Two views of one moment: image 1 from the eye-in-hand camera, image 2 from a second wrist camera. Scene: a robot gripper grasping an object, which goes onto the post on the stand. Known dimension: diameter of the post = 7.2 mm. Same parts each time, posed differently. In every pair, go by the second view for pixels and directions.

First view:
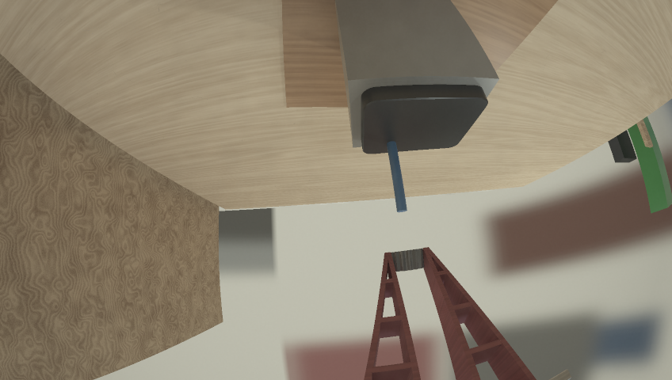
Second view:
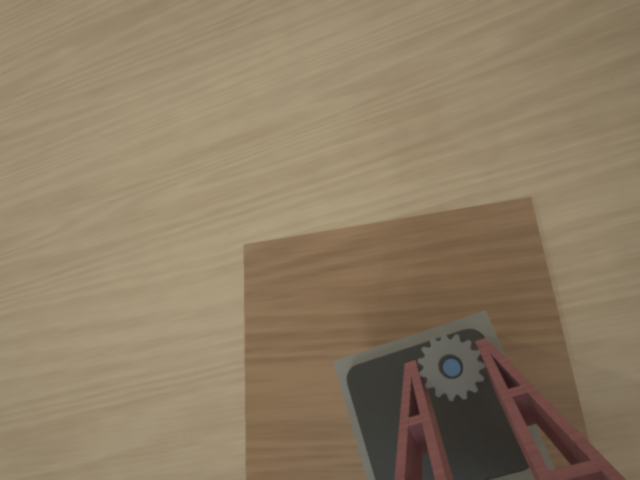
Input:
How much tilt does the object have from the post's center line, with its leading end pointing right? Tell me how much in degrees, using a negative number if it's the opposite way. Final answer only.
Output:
0
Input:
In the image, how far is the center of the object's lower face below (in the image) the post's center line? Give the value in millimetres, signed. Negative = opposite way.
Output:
-0.3
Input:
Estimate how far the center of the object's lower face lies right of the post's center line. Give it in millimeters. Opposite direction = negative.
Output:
0.4
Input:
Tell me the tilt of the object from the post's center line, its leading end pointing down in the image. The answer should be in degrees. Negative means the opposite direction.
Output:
0
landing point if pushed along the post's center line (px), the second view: (452, 366)
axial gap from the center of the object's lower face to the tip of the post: 27.2 mm

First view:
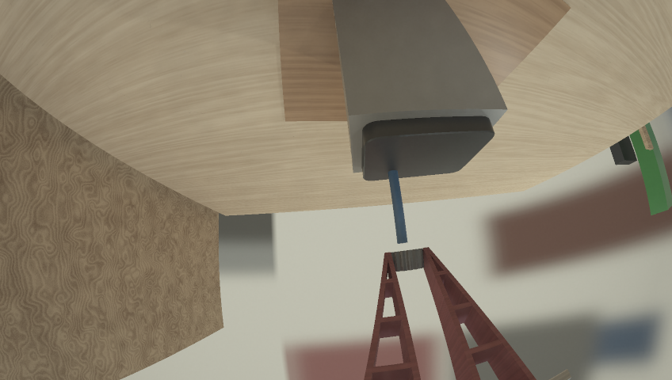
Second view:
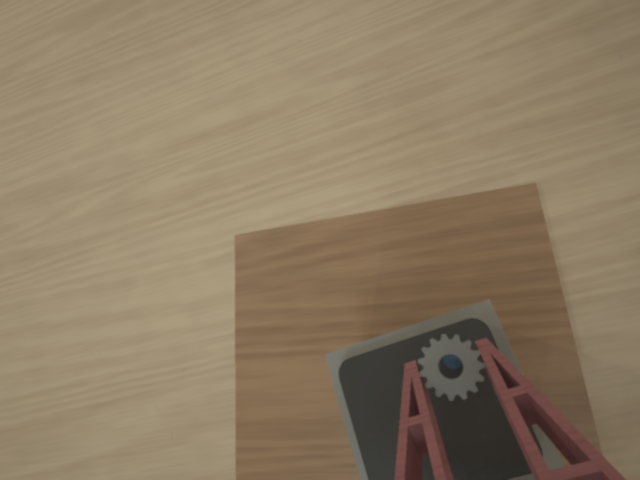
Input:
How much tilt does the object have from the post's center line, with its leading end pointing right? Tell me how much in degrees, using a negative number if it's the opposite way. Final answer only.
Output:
0
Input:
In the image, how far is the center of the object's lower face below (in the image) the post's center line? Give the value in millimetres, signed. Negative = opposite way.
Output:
2.8
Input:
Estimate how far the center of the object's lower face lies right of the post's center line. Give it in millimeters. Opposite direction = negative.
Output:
-0.6
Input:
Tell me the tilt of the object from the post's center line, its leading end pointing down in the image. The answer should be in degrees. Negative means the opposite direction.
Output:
0
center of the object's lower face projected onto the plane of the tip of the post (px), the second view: (451, 366)
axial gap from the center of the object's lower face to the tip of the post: 5.4 mm

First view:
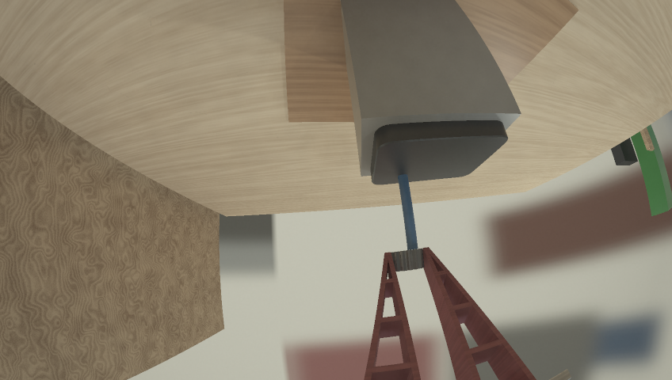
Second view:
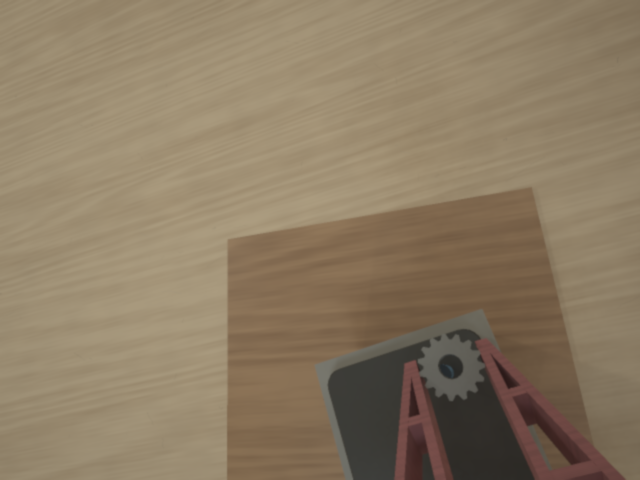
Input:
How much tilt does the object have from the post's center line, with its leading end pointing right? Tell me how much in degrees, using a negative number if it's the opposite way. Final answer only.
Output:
0
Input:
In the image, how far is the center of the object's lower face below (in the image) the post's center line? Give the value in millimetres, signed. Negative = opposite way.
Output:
-2.8
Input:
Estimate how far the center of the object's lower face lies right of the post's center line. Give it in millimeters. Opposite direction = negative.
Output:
3.7
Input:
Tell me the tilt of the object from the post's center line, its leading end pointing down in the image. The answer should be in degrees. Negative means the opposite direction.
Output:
0
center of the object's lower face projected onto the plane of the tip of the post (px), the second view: (451, 366)
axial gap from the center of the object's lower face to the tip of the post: 0.1 mm

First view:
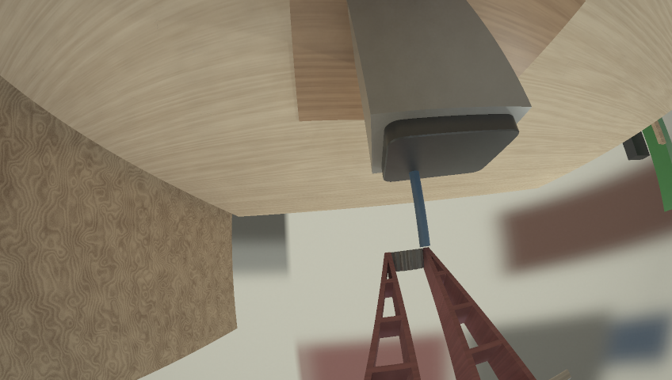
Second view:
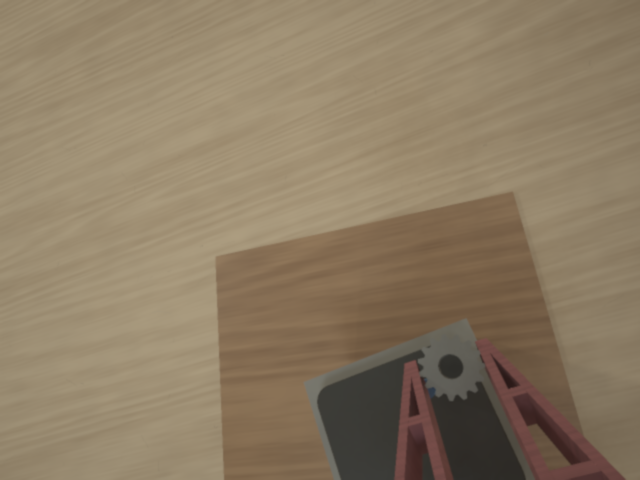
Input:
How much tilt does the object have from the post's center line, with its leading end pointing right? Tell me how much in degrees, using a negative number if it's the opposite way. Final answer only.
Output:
0
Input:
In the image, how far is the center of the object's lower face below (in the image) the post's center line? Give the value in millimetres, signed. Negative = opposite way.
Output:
-8.4
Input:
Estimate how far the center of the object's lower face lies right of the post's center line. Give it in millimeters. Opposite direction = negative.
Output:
10.3
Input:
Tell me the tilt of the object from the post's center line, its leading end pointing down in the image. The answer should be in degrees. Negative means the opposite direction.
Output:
0
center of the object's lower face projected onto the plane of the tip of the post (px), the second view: (451, 366)
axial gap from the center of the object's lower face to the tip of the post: 0.9 mm

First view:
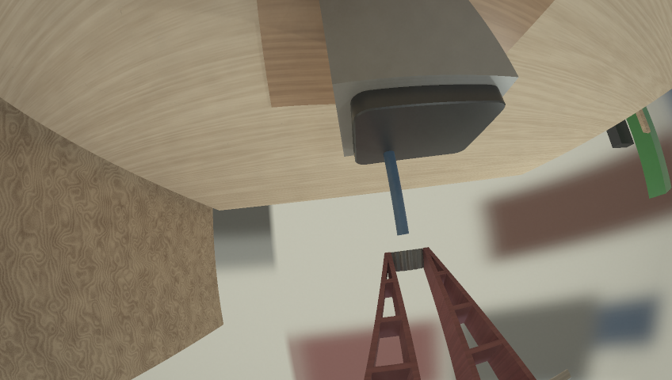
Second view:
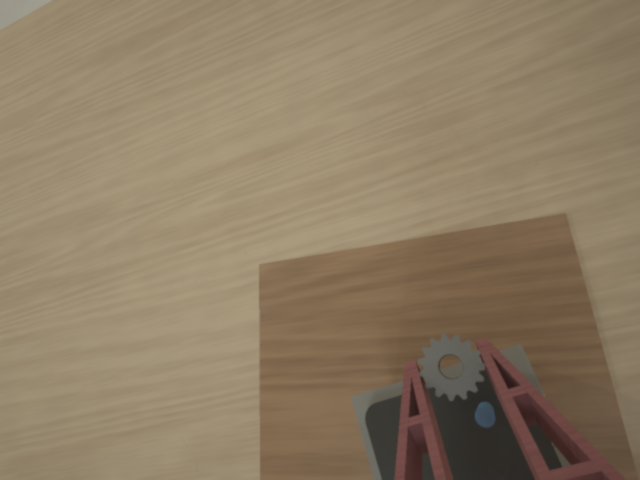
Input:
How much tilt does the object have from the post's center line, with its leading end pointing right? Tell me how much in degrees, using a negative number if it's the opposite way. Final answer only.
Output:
-3
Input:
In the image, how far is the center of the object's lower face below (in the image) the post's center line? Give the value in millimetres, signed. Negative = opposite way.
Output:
-18.0
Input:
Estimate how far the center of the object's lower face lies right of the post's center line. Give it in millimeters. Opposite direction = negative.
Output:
-9.7
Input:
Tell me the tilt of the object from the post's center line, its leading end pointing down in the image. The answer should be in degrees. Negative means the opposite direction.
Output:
-2
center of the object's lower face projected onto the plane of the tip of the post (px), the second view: (453, 367)
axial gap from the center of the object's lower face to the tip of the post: 10.7 mm
